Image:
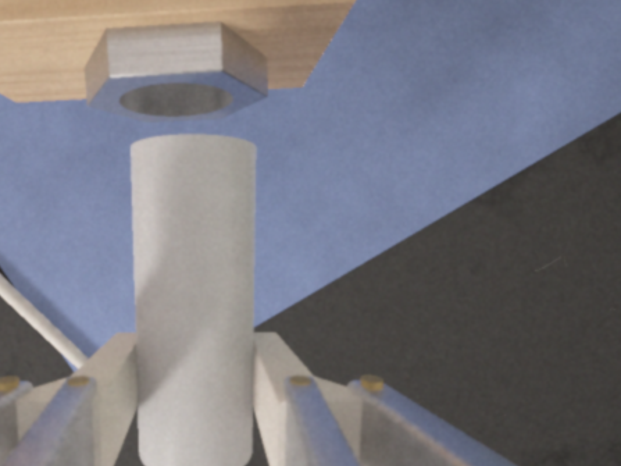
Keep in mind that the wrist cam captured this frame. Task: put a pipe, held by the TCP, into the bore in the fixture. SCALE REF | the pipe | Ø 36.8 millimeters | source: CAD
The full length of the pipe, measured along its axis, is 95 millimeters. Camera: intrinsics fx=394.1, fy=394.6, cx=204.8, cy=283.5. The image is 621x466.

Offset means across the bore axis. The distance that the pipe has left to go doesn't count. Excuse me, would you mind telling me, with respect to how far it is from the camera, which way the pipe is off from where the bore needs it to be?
Too near the camera
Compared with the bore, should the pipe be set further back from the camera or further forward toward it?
Further back
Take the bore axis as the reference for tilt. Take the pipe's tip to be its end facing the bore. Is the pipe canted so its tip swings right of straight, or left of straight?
Right
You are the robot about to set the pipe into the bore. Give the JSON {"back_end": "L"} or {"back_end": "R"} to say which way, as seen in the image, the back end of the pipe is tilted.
{"back_end": "L"}
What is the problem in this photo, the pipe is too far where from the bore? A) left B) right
B
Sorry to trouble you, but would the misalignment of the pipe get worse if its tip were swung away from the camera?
Yes
